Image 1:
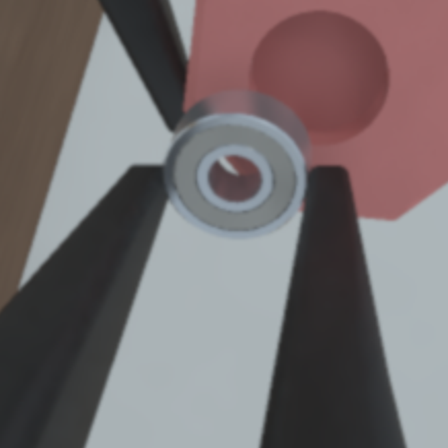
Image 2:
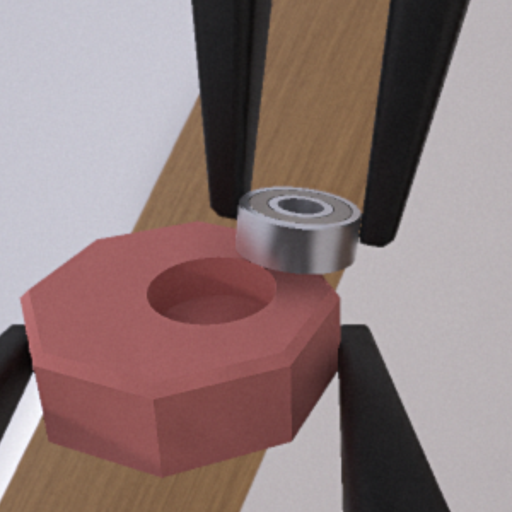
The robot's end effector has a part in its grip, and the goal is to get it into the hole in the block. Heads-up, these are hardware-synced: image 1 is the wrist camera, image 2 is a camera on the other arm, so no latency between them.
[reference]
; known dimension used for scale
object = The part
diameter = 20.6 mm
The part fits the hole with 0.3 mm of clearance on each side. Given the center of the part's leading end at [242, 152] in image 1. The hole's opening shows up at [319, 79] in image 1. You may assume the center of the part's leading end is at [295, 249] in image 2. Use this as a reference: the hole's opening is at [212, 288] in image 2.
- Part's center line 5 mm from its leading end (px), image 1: [237, 169]
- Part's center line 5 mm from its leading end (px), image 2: [298, 222]
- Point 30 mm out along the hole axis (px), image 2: [200, 116]
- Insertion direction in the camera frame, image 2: [0.00, 0.88, 0.48]
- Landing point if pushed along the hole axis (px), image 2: [296, 268]
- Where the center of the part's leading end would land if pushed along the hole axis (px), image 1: [244, 143]

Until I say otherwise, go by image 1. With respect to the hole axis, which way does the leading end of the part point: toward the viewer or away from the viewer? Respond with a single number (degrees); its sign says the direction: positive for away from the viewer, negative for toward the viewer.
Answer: -9

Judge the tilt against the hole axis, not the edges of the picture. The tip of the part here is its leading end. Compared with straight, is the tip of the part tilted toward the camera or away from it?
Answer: The tip is tilted 9° toward the camera.

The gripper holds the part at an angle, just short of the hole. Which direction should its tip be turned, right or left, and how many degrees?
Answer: Left, 4 degrees

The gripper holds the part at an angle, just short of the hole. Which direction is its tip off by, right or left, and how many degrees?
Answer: Right, 4 degrees

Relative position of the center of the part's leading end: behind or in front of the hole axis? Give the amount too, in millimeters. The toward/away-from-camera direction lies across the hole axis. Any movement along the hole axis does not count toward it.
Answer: 11.2 mm behind

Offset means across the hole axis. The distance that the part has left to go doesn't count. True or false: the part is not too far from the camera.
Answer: False

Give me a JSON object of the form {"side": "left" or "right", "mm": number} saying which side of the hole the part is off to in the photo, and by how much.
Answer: {"side": "left", "mm": 10.4}

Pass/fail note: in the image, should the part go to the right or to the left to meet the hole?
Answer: To the right

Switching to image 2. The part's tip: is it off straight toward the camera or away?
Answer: Toward, by 7°.

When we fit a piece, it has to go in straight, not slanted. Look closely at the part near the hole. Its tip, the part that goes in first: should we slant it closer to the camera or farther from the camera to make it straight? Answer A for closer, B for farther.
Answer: B
